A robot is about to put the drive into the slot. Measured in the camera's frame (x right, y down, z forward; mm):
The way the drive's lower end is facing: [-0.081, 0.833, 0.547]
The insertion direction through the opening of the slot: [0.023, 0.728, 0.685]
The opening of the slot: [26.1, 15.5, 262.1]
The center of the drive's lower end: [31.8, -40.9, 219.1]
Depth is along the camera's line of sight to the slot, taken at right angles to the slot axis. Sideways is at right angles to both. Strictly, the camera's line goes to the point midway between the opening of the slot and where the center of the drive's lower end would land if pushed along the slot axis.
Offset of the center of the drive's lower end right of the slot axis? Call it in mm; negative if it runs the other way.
6.4
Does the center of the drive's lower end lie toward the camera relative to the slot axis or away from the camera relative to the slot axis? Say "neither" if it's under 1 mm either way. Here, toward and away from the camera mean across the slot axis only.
Away
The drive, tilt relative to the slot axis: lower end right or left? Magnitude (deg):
5° left
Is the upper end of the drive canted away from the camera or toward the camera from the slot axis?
Away
